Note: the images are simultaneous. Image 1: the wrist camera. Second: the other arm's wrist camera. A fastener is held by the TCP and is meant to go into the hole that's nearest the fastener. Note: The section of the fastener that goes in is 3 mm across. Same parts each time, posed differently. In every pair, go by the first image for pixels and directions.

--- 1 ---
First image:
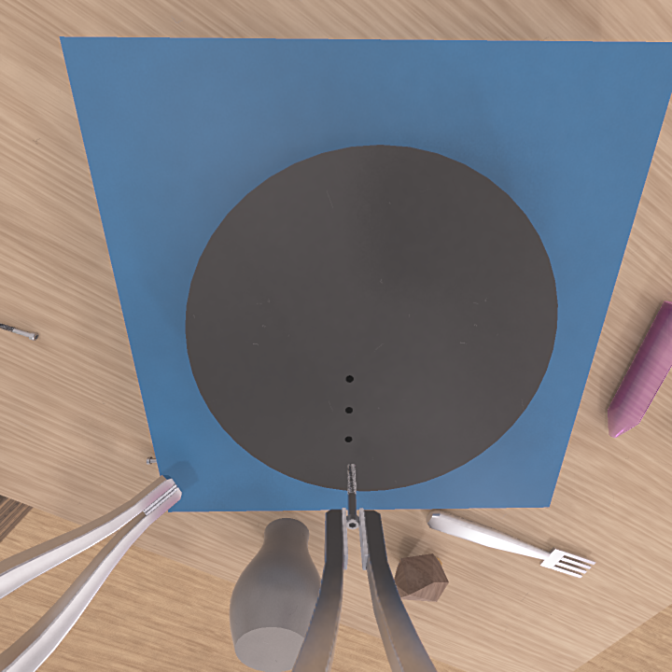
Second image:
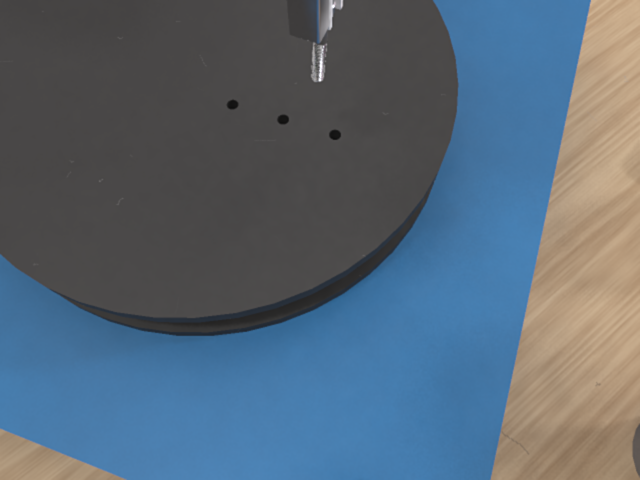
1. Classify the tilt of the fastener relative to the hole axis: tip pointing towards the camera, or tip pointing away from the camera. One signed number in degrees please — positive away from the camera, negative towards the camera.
-4
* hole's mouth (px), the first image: x=348, y=439

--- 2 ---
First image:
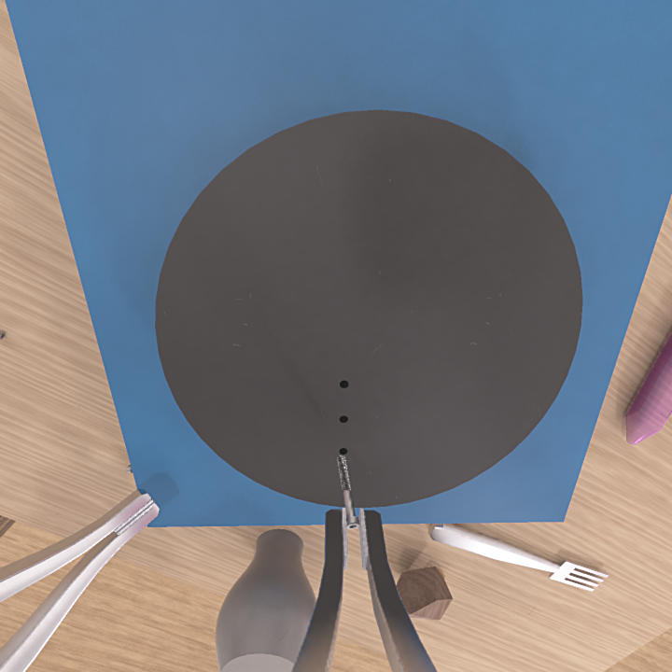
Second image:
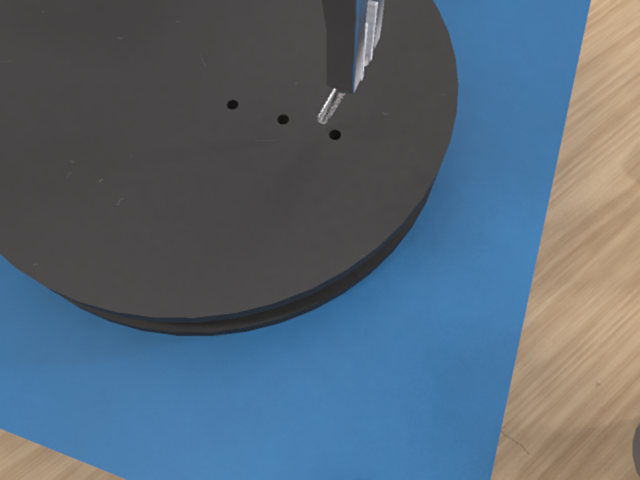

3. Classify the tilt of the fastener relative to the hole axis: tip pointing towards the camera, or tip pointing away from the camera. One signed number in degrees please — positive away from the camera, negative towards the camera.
-19
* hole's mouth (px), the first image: x=343, y=451

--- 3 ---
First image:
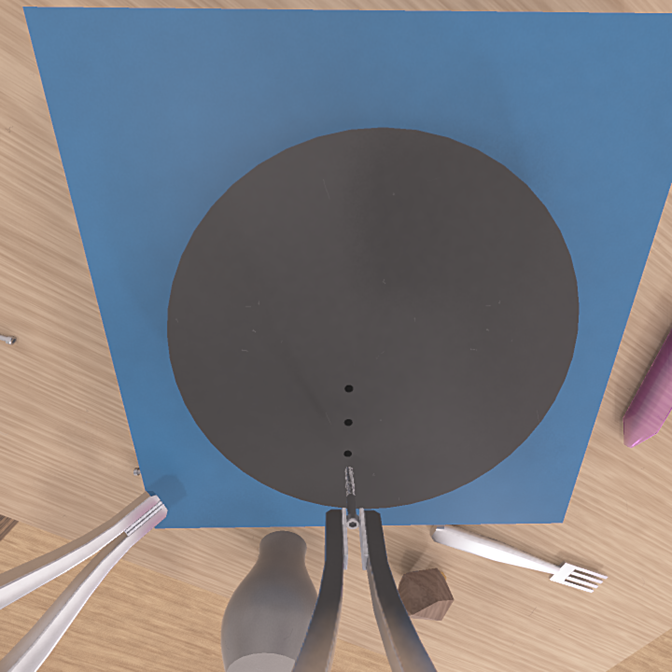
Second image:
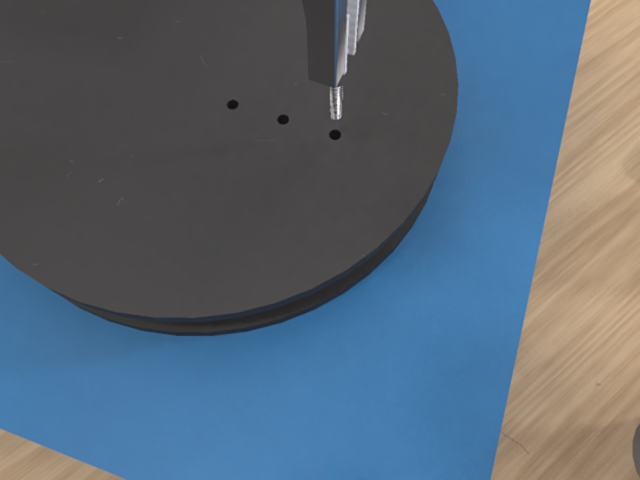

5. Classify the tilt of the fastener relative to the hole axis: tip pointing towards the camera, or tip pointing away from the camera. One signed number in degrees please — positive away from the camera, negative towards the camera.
0
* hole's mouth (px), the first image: x=347, y=453
